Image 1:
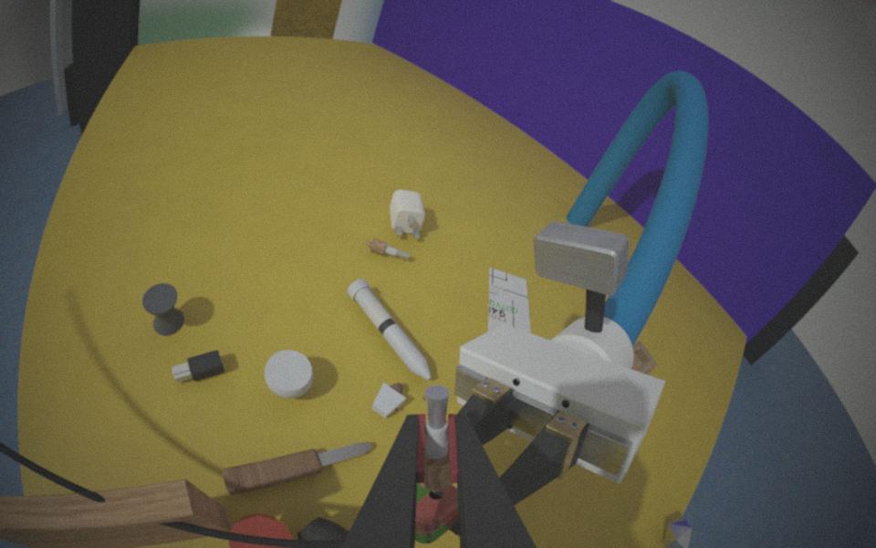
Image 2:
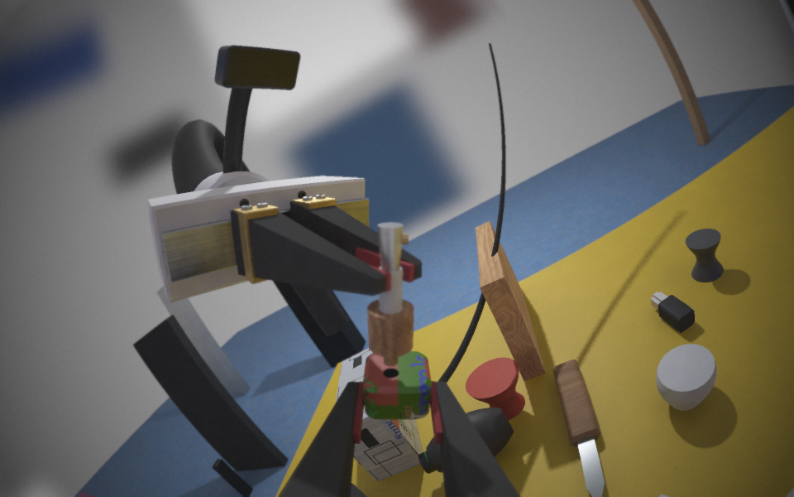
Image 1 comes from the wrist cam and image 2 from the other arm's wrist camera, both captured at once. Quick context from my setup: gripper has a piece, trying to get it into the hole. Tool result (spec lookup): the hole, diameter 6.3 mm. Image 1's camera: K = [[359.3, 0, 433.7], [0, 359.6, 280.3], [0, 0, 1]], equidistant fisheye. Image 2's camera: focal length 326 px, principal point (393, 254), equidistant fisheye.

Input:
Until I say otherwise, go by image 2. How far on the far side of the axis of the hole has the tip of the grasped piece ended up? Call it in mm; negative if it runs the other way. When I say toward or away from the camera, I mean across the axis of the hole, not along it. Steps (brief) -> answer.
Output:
Image 2: tip at (390, 362), hole at (391, 372)
Image 1: tip at (436, 487), hole at (436, 494)
Let g be the gap along the axis, d the offset away from image 2's camera, and s the offset to the right in image 2
s ≈ 0.0 mm
In image 2 it looks 4.1 mm out along the axis: 0.79 g + 0.62 d = 4.1
In image 1 it looks 3.1 mm out along the axis: 0.6 g - 0.58 d + 0.55 s = 3.1
Solving: g = 5.2 mm, d = 0.0 mm
Answer: 0.0

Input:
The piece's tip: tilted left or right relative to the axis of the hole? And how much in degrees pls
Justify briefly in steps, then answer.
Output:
Tip at (390, 362)
50 mm back along its center line: (390, 231)
If it were straight, that would be at (390, 231)
The difference has a component of 0.0 px left
At about 3.15 px/mm, that's 0.0 / 3.15 = 0.0 mm
Its rear end leans asin(0.0 / 50) = 0° that way
Answer: 0°

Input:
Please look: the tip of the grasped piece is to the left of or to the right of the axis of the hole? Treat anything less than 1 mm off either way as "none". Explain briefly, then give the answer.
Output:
Tip at (390, 362), hole at (391, 372)
Gap along the axis ≈ 5.2 mm
Pushed straight in, it lands at (391, 372)
Its miss has a component of 0.0 px right
Scale that way ≈ 2.6 px/mm
Offset = 0.0 / 2.6 = 0.0 mm
Answer: none

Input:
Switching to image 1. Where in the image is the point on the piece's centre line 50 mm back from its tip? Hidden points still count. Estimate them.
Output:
(437, 397)

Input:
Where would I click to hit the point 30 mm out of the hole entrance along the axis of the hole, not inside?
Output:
(436, 448)

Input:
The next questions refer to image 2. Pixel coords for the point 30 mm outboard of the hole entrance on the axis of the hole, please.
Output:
(390, 303)

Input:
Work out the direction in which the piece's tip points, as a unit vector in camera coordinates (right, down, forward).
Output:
[0.00, 0.95, 0.30]

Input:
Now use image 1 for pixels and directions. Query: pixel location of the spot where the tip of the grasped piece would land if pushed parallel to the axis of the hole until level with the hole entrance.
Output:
(436, 494)

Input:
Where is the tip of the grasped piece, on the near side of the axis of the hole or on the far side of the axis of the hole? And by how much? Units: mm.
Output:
0.0 mm
